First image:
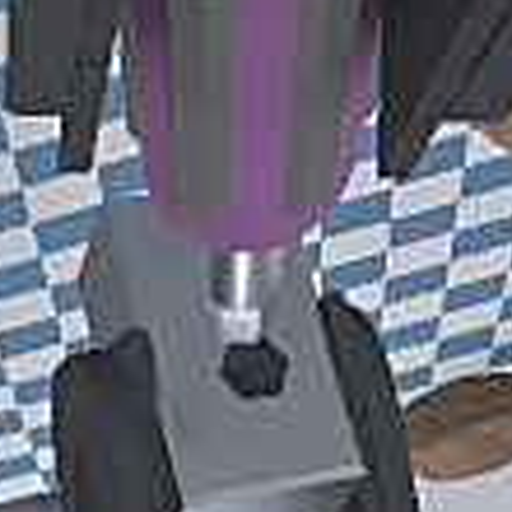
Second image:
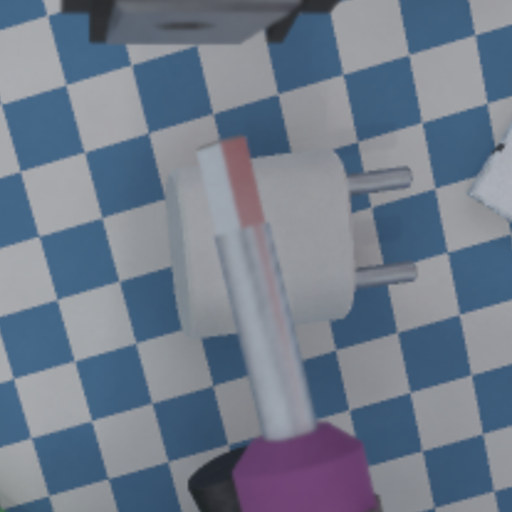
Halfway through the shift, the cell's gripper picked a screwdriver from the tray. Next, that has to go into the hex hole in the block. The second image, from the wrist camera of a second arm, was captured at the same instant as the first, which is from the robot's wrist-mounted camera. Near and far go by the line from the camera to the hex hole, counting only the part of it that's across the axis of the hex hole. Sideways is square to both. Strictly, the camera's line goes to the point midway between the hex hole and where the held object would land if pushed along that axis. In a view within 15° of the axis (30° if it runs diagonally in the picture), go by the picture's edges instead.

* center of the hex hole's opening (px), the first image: (254, 367)
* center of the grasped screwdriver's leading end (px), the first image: (241, 312)
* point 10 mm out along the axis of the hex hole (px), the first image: (282, 316)
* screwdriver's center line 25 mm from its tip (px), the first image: (245, 208)
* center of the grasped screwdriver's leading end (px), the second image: (220, 141)
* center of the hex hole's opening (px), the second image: (184, 26)
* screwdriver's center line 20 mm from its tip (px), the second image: (262, 315)
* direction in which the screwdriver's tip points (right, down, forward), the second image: [-0.26, -0.95, -0.14]
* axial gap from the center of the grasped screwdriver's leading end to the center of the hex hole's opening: 12.2 mm
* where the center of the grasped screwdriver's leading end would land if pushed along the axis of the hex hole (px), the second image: (225, 26)
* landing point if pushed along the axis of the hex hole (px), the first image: (209, 374)
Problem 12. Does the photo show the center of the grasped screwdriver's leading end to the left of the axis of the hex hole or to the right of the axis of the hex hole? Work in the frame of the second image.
right
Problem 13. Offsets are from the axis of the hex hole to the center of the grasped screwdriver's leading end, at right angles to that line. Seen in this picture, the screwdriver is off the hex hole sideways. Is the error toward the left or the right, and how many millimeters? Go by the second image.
Toward the right, 4.4 mm
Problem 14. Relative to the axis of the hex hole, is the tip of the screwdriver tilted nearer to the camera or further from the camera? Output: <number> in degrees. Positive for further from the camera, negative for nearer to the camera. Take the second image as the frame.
4
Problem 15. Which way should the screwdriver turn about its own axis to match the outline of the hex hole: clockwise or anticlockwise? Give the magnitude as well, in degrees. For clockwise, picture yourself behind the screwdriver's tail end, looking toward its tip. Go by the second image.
19° anticlockwise
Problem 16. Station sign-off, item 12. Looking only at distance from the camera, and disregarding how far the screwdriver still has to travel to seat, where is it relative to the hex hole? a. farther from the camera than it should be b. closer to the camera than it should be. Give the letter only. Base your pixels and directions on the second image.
a
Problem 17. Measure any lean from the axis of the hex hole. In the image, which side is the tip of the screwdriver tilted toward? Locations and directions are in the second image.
Left
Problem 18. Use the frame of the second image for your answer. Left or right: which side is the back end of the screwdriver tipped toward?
Right
